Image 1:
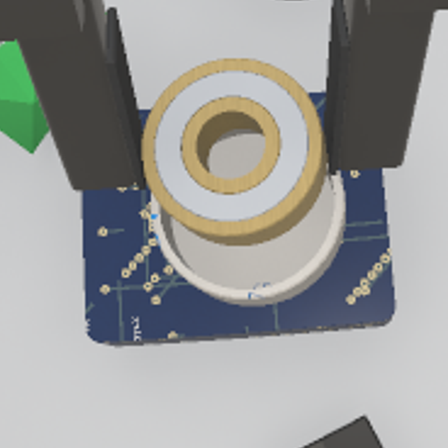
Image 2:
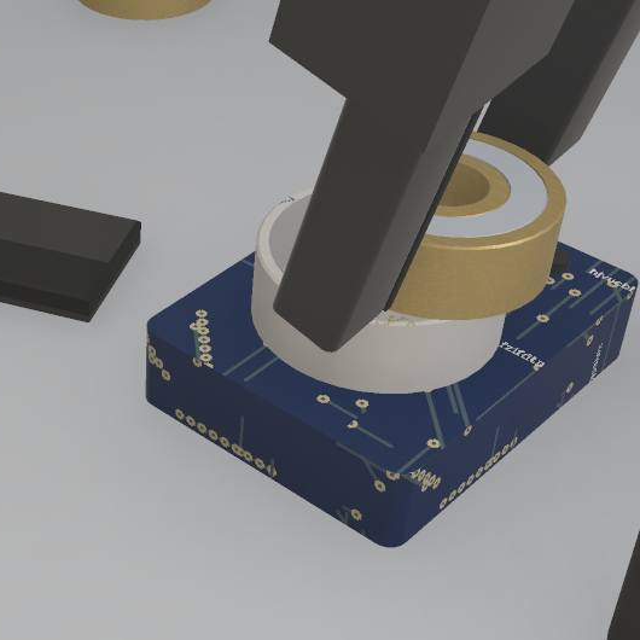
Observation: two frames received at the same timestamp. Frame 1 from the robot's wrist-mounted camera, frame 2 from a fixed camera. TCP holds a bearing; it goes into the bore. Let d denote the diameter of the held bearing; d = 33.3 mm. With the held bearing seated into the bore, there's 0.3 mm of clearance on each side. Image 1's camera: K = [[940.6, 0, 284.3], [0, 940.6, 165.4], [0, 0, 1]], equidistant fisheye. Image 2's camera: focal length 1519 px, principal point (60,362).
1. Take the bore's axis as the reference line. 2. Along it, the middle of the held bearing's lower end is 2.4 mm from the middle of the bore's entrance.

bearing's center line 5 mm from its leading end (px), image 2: (436,222)
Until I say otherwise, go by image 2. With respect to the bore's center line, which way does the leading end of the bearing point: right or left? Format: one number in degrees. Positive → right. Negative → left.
-0.9
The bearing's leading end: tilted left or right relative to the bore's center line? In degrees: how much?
0.9° left
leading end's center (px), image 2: (430,252)
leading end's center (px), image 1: (240,160)
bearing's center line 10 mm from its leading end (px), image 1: (231,146)
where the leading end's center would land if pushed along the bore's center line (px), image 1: (242,163)
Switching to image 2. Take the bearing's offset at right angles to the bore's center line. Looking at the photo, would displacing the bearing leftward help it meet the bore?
Yes
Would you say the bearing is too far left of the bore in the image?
No
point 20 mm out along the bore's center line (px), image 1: (231,177)
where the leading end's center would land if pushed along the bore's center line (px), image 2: (428,266)
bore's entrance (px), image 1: (246,201)
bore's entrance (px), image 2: (384,245)
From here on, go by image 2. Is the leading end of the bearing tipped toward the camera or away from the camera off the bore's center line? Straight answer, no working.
toward
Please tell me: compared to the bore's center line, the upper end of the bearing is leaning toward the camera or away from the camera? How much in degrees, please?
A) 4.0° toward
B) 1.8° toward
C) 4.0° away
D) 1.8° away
D
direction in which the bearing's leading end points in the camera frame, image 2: [0.00, 0.79, 0.61]
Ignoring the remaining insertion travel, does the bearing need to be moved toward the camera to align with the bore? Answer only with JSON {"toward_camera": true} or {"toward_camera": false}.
{"toward_camera": false}
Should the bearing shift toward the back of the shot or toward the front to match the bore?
Toward the back
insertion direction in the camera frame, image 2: [0.02, 0.78, 0.63]
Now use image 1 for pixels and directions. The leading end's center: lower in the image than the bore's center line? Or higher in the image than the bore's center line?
higher
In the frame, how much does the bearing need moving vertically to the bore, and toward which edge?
7.6 mm, toward the bottom edge
